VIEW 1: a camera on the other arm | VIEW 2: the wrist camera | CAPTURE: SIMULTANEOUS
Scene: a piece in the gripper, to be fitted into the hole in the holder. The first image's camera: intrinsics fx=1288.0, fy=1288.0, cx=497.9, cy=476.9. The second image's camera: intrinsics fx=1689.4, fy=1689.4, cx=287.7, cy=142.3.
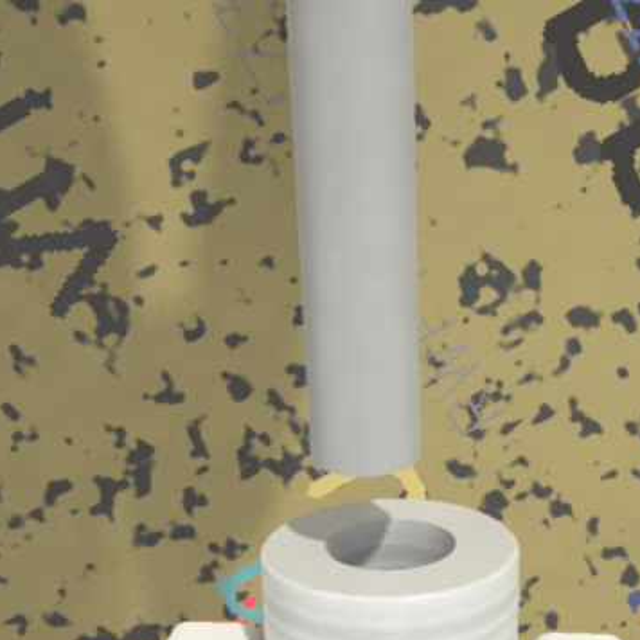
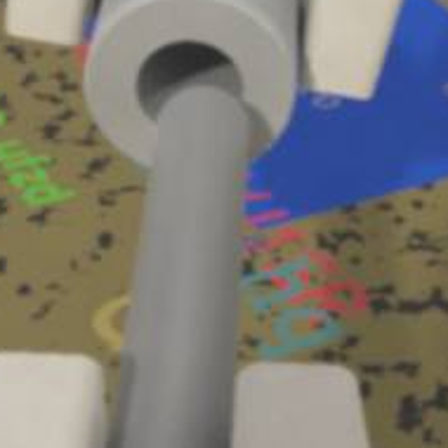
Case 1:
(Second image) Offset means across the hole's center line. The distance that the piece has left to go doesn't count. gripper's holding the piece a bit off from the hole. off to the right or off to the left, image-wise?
to the right
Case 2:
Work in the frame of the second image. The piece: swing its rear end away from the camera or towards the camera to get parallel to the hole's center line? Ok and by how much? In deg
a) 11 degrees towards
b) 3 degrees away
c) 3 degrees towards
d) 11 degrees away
b
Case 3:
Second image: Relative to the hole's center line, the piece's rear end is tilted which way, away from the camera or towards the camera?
Towards
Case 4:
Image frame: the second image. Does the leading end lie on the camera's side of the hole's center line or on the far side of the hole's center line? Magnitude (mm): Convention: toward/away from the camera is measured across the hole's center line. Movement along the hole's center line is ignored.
0 mm
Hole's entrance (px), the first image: (390, 543)
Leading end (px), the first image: (366, 454)
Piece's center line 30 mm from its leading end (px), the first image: (352, 81)
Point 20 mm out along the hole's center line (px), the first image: (385, 315)
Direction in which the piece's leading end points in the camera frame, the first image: [-0.01, 0.92, 0.40]
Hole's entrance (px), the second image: (189, 88)
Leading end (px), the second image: (203, 127)
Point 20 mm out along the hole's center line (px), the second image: (175, 189)
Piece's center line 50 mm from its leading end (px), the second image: (172, 426)
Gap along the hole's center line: 8 mm
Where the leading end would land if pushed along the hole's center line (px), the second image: (207, 88)
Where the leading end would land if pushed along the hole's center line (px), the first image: (368, 544)
